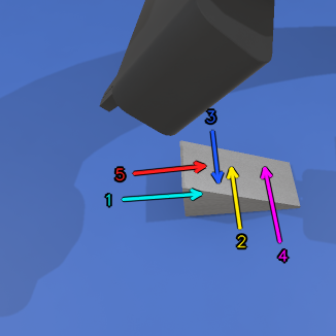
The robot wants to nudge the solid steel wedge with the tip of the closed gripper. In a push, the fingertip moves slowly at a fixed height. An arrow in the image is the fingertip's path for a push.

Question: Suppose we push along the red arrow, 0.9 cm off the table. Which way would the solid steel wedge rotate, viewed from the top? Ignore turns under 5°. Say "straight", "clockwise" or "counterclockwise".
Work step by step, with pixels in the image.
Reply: The push goes from [134, 173] to [204, 166].
In the image, it goes mostly right.
The center of mass is at [223, 181].
The push's line passes above the center of mass.
Pushing right, above the center of mass, turns it clockwise.
Answer: clockwise
